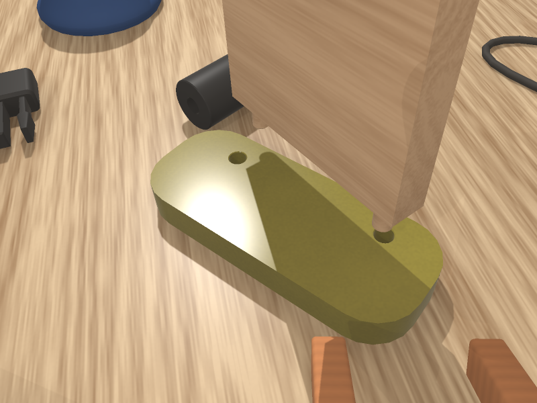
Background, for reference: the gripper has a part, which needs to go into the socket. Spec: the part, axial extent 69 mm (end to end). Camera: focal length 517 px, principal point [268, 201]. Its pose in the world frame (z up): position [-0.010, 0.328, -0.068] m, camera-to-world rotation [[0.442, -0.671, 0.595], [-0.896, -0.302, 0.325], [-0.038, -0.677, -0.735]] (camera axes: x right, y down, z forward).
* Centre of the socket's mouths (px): [305, 193]
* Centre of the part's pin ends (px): [315, 170]
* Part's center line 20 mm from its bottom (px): [318, 103]
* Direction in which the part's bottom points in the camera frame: [0.04, 0.68, 0.74]
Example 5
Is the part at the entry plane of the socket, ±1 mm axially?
No
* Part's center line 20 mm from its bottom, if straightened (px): [318, 103]
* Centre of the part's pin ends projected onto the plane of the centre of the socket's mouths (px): [314, 189]
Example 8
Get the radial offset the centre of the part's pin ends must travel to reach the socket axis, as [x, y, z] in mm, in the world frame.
[-2.2, 1.7, 0.0]
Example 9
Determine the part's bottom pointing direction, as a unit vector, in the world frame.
[0.00, 0.00, -1.00]
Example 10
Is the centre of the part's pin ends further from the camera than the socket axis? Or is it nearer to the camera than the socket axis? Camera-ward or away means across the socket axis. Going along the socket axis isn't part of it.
Further
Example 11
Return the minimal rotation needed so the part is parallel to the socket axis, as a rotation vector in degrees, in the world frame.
[0, 0, 0]
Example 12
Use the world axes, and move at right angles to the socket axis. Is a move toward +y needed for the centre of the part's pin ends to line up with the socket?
Yes
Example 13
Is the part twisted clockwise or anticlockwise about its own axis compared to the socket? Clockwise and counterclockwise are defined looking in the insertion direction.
Clockwise
